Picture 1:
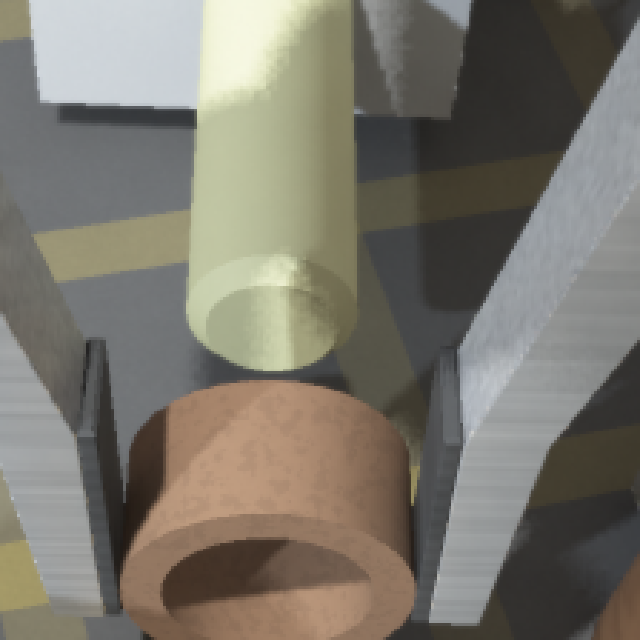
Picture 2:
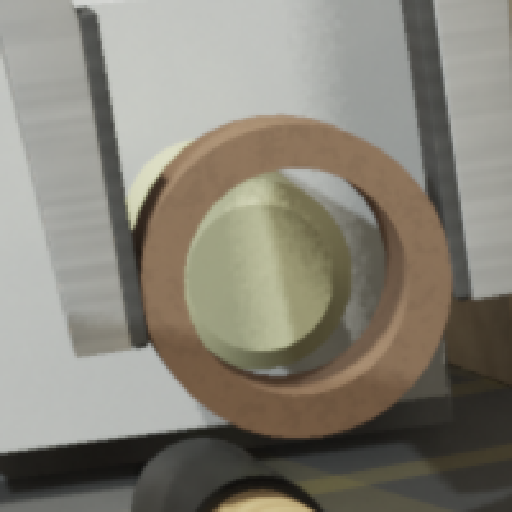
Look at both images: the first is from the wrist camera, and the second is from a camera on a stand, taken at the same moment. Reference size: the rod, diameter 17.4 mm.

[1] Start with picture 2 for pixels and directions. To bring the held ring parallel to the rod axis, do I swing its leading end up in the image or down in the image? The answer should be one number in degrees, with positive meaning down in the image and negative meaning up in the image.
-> -1
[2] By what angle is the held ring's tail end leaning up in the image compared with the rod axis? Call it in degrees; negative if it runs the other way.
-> 1
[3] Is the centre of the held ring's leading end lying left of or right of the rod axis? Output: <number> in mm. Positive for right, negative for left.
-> 0
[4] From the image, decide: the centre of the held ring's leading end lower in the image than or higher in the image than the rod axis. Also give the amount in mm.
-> 3 mm higher
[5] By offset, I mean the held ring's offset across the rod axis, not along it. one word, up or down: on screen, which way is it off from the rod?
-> up
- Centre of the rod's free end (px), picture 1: [271, 329]
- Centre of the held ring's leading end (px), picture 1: [269, 466]
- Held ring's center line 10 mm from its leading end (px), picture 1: [268, 557]
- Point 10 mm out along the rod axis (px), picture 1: [270, 409]
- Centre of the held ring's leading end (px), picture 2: [278, 266]
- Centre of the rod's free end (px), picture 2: [260, 277]
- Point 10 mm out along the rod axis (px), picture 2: [272, 289]
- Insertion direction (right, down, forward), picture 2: [-0.19, -0.25, 0.95]
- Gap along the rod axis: 19 mm
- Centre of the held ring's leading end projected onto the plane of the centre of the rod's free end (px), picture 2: [255, 244]
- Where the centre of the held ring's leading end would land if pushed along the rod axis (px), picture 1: [272, 309]
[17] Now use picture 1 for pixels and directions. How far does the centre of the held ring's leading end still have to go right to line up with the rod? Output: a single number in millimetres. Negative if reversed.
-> 0
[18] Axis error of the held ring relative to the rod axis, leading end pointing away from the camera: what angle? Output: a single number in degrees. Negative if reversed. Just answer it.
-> 1
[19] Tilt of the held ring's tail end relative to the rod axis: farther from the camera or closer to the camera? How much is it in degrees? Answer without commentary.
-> 1 degree closer
